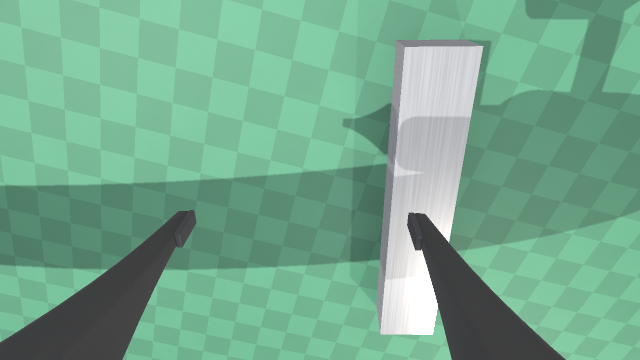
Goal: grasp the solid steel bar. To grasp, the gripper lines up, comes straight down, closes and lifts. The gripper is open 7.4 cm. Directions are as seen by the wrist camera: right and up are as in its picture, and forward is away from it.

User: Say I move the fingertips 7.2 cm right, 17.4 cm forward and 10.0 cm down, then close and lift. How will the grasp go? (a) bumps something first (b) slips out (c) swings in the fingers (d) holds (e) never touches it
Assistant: c

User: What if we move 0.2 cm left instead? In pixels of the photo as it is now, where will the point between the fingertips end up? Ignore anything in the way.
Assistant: (296, 217)

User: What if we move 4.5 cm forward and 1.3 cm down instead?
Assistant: (305, 235)

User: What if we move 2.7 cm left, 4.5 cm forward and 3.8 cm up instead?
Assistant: (248, 127)
